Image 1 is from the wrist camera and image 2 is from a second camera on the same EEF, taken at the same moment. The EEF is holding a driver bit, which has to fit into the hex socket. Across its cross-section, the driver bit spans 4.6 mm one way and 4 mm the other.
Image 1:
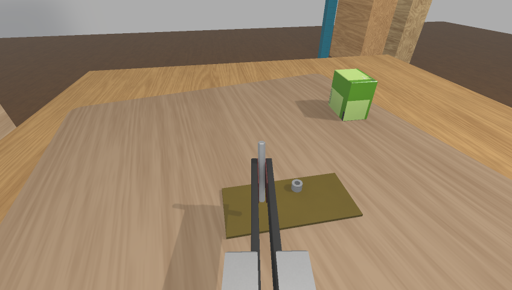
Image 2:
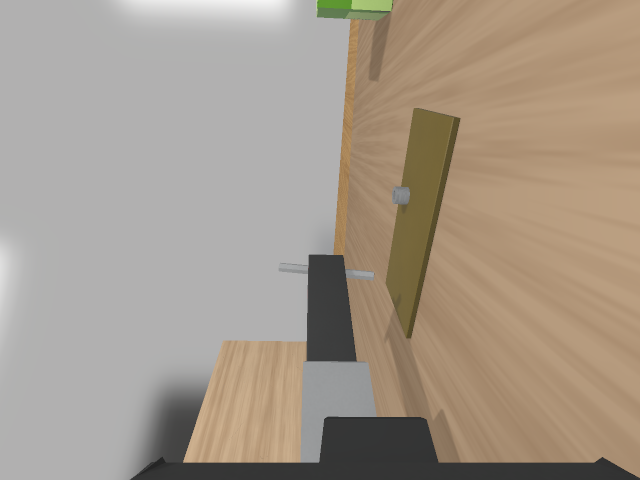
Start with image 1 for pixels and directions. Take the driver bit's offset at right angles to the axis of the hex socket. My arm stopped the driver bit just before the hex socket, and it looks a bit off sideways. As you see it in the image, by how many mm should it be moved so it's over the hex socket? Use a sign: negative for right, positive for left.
-26 mm

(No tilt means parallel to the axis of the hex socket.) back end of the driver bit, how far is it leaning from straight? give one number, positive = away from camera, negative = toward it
+6°

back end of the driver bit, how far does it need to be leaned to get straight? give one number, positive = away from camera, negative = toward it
-6°

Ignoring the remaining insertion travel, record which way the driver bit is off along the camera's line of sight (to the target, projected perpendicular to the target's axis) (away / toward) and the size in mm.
Toward, 32 mm

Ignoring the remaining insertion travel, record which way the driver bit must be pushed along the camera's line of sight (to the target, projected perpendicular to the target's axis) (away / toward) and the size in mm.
Away, 32 mm
